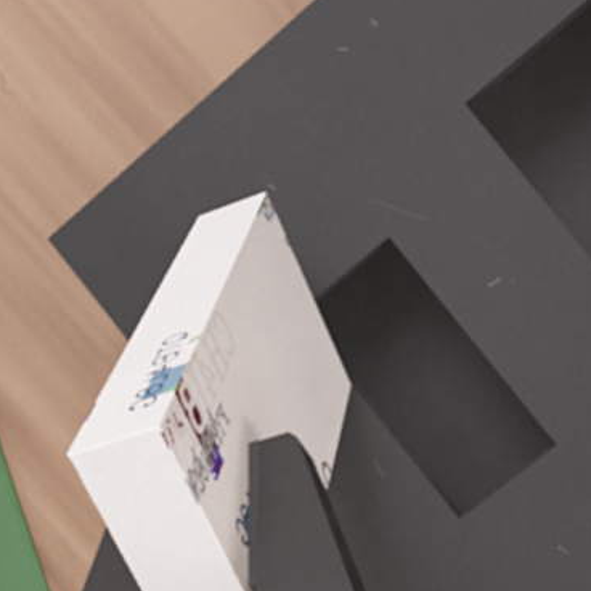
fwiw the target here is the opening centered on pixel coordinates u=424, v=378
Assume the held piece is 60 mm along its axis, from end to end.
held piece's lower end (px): (277, 302)
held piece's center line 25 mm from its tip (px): (244, 391)
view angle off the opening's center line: 6°
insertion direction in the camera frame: [0.21, -0.11, 0.97]
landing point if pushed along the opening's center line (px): (288, 302)
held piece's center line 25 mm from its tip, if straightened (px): (235, 302)
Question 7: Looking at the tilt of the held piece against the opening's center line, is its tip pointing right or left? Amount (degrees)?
1° left
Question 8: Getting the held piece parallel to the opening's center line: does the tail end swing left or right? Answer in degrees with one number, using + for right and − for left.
-1
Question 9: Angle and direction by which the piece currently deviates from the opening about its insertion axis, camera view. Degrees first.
20° clockwise
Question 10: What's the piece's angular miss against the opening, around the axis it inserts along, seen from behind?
20 degrees clockwise
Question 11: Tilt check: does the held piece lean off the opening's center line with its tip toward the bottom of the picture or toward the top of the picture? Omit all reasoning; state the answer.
up
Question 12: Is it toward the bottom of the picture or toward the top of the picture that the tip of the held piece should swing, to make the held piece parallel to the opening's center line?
down
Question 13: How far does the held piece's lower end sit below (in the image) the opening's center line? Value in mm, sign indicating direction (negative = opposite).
-10
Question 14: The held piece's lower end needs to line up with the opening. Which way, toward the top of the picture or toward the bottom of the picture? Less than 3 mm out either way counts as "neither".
down
